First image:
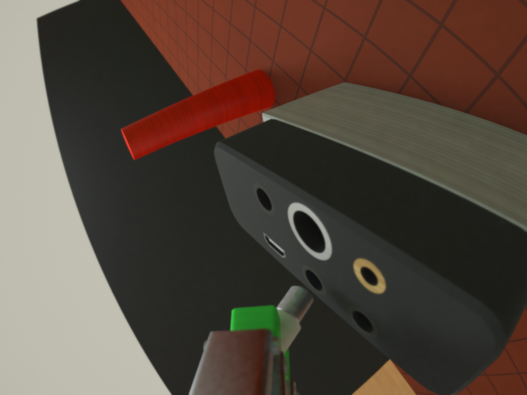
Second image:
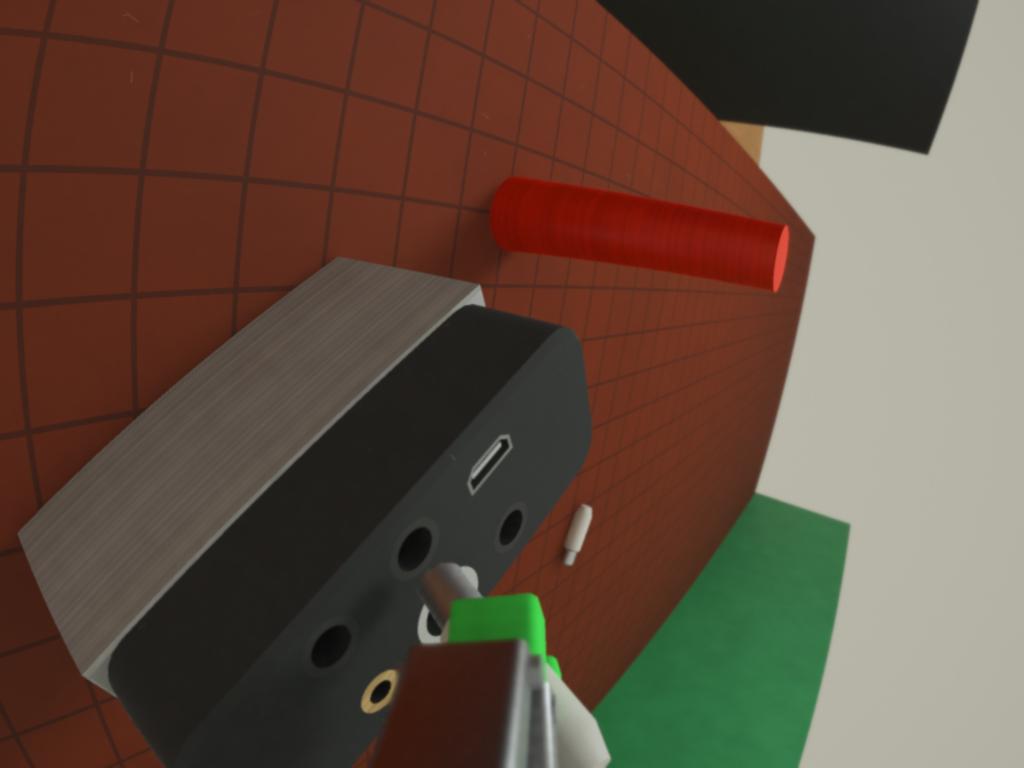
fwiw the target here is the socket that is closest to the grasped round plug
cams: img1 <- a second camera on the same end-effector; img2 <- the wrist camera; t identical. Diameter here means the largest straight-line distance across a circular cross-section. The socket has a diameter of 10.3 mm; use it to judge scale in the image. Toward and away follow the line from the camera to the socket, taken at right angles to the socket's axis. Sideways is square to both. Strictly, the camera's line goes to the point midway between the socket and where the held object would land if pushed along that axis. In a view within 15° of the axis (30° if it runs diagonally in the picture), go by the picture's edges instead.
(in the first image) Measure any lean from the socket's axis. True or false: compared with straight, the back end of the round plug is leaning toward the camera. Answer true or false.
true
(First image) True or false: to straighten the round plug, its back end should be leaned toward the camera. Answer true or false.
false
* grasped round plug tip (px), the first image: [303, 291]
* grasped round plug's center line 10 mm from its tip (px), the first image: [290, 311]
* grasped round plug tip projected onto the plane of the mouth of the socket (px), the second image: [410, 561]
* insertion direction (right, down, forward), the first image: [0.81, -0.45, 0.37]
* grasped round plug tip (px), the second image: [435, 576]
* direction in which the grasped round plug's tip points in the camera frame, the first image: [0.55, -0.57, 0.61]
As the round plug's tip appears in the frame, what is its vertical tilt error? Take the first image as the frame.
Tip tilted up
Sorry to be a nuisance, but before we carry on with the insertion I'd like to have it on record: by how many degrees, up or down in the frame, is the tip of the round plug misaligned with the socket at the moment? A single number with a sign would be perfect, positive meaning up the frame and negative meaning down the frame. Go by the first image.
+18.1°
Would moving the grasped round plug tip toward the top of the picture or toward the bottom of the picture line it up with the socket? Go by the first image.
up
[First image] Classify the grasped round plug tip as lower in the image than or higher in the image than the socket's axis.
lower
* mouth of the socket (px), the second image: [415, 549]
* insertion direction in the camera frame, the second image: [-0.81, -0.26, 0.52]
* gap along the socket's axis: 7 mm
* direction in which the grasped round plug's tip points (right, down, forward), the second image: [-0.55, -0.47, 0.69]
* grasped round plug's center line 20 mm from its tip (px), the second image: [488, 648]
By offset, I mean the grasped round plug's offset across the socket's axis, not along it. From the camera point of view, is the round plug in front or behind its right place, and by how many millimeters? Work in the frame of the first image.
In front, 2 mm
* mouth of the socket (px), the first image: [313, 280]
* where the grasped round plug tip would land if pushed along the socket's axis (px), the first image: [317, 281]
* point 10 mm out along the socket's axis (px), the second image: [451, 570]
